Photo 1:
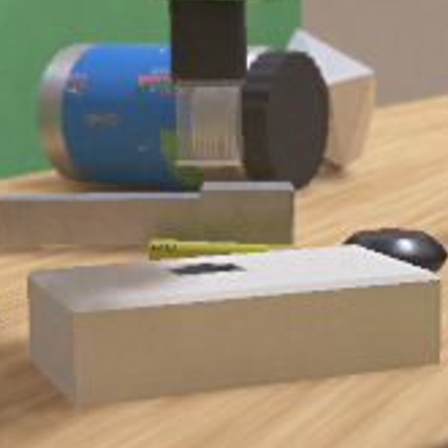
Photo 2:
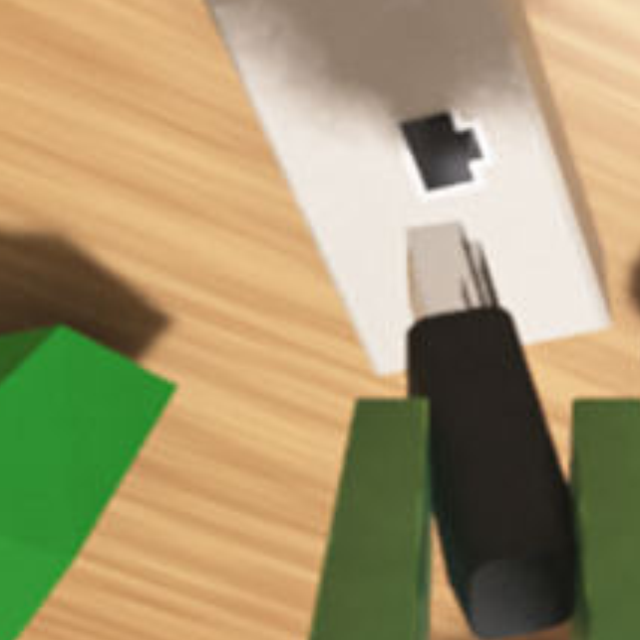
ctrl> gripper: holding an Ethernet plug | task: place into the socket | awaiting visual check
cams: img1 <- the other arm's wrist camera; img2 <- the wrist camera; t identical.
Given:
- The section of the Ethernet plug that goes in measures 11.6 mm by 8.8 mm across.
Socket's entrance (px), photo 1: [207, 269]
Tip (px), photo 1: [209, 163]
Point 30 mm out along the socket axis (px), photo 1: [204, 107]
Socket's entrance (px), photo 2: [437, 152]
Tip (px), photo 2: [434, 260]
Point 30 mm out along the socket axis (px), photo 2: [427, 318]
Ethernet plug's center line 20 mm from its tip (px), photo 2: [468, 388]
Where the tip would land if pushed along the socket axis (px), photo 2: [439, 157]
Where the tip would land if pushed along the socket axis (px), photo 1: [211, 269]

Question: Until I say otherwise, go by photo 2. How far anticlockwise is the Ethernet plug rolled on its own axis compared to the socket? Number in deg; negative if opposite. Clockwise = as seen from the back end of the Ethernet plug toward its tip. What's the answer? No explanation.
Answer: -16.3

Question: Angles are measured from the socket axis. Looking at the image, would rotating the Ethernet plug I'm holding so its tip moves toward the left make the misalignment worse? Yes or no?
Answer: Yes

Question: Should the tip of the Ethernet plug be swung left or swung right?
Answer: It should be swung right.

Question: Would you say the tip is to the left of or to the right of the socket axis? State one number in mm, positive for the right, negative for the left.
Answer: 0.3

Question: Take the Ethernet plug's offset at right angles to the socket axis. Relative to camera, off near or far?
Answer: Far

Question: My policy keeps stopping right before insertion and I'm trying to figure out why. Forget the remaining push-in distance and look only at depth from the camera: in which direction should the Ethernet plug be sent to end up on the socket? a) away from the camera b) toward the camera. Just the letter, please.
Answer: b
